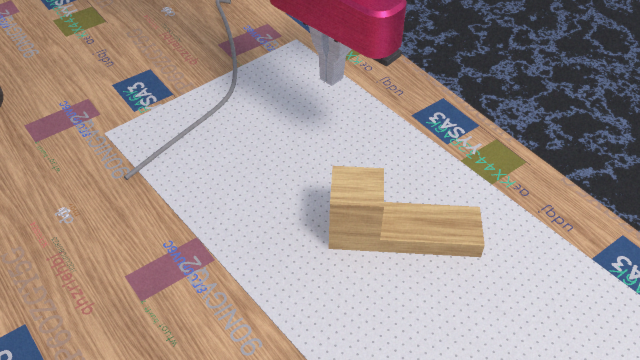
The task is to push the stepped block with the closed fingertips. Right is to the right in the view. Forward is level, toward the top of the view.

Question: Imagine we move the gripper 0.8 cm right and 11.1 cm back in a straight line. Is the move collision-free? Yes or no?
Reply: Yes
